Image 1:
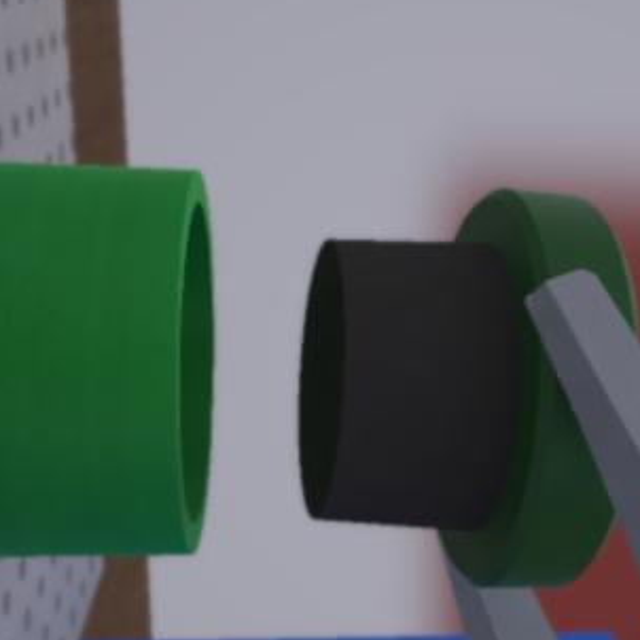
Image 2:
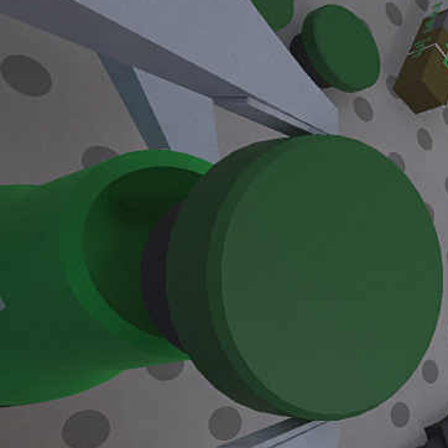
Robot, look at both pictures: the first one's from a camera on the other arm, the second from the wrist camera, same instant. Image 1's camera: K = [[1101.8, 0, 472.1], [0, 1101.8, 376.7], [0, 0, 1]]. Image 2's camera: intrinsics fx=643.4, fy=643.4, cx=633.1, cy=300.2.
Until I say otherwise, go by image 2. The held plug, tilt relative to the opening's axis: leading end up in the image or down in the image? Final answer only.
Up
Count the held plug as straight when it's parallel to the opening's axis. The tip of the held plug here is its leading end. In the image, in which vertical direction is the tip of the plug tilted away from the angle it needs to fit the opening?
Up
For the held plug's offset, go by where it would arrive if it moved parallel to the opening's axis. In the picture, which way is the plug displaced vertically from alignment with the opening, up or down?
Down
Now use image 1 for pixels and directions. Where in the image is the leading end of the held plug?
x=318, y=379
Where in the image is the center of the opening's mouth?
x=198, y=363
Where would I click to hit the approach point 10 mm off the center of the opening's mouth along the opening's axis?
x=309, y=364
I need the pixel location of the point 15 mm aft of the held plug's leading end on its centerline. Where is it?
x=466, y=386
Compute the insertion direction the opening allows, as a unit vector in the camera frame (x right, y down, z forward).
[-0.99, -0.01, -0.15]
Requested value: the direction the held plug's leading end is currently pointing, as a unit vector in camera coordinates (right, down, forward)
[-0.95, -0.05, -0.29]
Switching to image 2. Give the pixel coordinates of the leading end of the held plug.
x=234, y=277
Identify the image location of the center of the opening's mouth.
x=187, y=254
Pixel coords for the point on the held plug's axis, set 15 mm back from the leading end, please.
x=302, y=278
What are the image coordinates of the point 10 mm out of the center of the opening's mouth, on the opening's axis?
x=227, y=244
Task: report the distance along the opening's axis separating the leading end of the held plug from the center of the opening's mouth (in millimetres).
11
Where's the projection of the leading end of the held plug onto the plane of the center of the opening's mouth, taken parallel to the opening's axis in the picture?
x=191, y=287
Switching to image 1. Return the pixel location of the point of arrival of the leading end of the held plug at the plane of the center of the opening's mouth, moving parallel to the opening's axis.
x=203, y=377
